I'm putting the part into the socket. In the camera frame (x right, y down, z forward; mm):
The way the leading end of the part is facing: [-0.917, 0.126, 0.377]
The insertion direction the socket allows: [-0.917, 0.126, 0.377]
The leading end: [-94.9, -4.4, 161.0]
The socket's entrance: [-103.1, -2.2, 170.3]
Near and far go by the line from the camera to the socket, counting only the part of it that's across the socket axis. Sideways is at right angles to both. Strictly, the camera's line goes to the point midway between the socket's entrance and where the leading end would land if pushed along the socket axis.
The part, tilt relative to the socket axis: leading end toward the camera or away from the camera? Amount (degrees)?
0.0°
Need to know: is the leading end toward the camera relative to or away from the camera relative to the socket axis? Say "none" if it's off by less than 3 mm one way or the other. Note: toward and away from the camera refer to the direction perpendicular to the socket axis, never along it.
Toward
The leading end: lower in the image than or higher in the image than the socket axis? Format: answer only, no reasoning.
Higher
